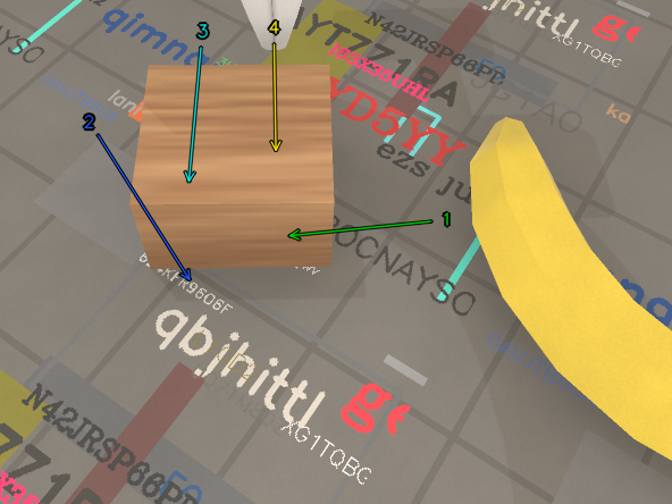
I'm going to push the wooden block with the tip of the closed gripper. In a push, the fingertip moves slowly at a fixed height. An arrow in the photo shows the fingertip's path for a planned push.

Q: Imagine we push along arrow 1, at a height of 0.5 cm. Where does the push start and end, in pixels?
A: From [431, 221] to [289, 235]

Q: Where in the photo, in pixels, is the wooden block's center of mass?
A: [240, 166]

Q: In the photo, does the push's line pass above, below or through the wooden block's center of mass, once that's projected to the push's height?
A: Below it

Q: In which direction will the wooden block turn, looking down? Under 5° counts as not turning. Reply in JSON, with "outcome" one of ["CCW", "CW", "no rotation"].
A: {"outcome": "CW"}
